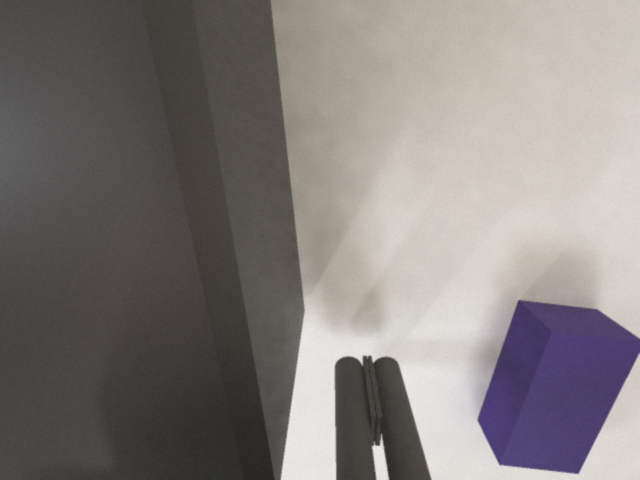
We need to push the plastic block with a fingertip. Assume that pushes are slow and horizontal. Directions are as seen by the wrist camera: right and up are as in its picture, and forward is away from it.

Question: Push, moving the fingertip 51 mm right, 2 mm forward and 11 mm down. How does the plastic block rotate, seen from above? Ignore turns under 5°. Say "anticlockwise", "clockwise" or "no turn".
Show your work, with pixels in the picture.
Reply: The push goes from (366, 368) to (541, 403).
In the picture, it goes mostly right.
The center of mass is at (548, 387).
The push's line passes below the center of mass.
Pushing right, below the center of mass, turns it counterclockwise.
Answer: anticlockwise
